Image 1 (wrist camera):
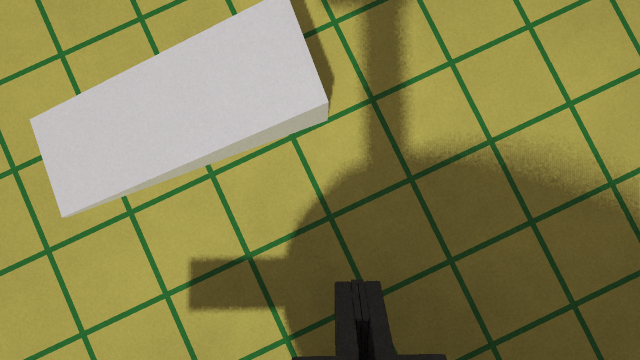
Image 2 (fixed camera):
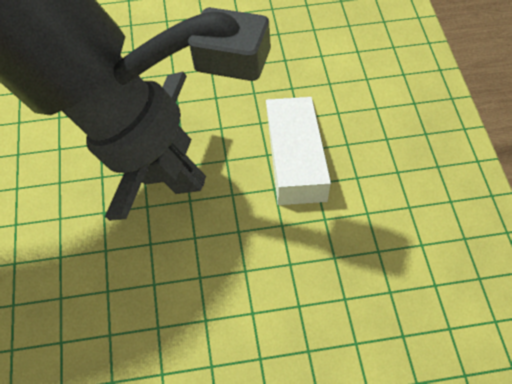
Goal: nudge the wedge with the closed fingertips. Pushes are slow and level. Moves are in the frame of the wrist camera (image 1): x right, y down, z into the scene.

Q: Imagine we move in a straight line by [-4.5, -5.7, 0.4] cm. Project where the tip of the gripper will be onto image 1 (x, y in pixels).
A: [217, 126]

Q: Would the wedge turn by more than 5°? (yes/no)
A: no

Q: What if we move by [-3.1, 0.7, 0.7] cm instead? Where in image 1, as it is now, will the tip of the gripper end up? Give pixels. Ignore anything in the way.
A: [261, 320]

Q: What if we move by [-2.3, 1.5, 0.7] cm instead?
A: [286, 347]

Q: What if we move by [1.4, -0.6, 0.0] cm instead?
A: [400, 289]
